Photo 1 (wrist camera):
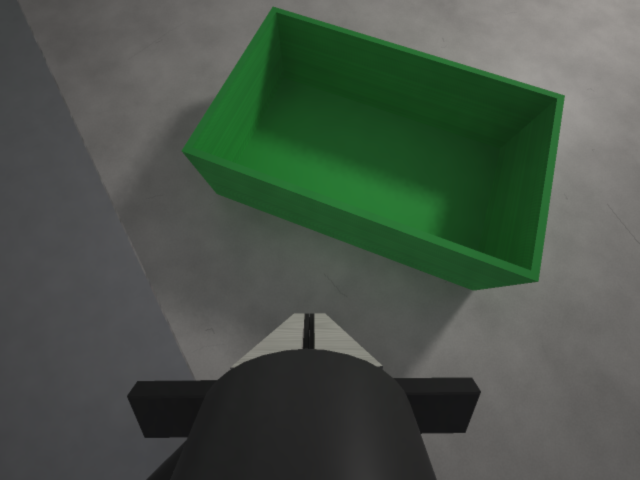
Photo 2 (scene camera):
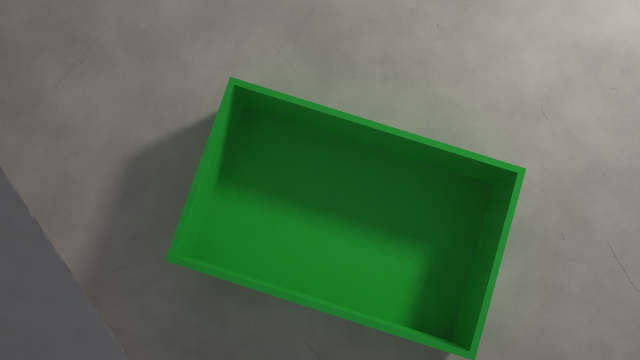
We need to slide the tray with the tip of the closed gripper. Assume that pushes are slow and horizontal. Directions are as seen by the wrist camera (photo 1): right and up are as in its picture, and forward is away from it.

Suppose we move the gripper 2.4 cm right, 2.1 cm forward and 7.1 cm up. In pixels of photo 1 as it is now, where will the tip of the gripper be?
(351, 184)

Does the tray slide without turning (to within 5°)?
Yes

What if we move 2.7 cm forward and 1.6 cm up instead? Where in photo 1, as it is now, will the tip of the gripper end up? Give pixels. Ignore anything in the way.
(311, 276)
